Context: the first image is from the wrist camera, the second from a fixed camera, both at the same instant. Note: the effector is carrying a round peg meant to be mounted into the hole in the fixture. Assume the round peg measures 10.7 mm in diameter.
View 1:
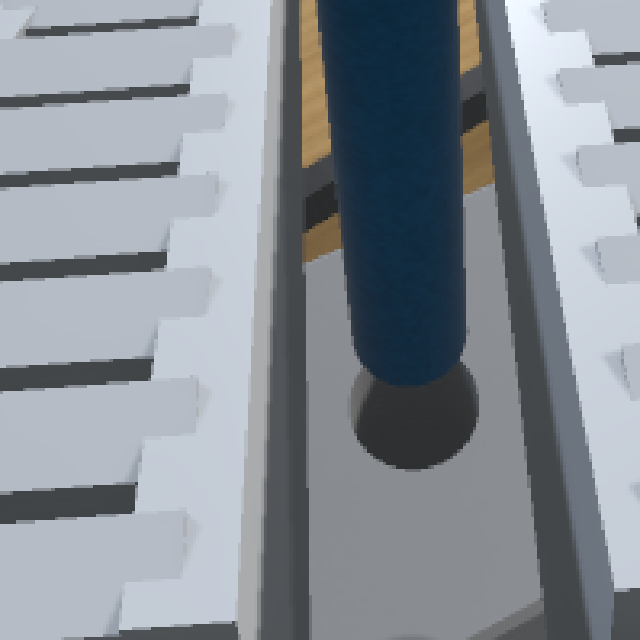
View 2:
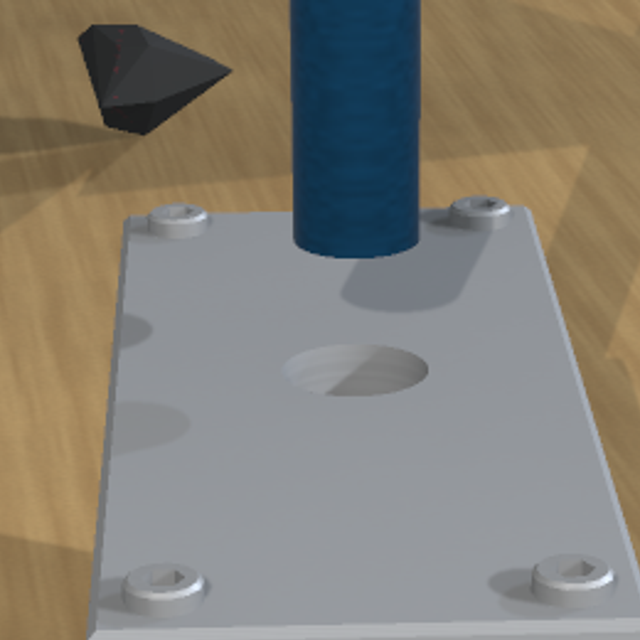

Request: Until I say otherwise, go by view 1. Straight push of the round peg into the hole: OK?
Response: Yes. It's lined up and straight, so slide it straight in.
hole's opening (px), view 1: (413, 403)
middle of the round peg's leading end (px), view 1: (409, 330)
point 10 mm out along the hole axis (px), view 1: (410, 344)
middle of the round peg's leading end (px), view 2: (356, 238)
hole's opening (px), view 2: (355, 369)
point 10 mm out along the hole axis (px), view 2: (354, 259)
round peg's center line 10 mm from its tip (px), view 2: (355, 123)
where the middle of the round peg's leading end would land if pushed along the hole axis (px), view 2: (357, 370)
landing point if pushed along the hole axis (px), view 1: (413, 401)
